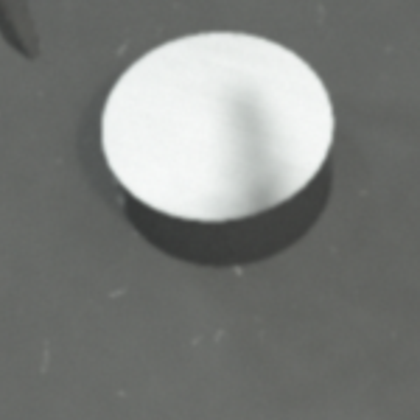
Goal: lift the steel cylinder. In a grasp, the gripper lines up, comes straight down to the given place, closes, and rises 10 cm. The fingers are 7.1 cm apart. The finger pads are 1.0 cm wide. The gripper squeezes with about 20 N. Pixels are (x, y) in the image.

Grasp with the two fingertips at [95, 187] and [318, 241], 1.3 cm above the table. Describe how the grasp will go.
It slips out of the fingers as they lift.
